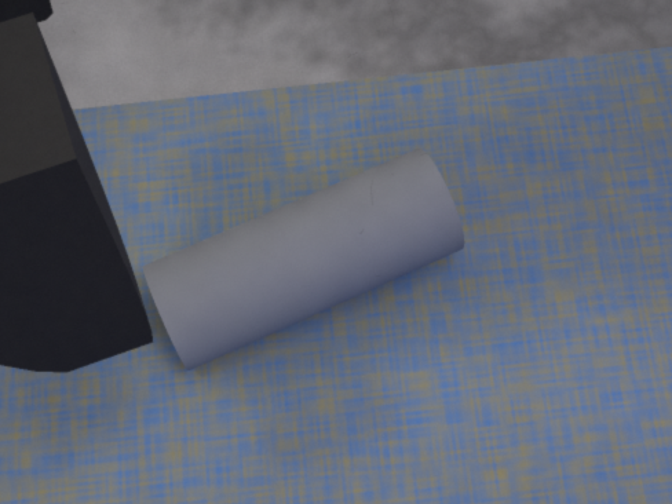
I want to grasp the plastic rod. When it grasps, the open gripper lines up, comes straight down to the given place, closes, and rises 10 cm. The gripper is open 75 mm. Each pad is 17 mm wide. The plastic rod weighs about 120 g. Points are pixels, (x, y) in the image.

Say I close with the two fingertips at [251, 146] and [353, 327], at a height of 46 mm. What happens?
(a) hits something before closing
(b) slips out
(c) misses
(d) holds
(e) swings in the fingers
c
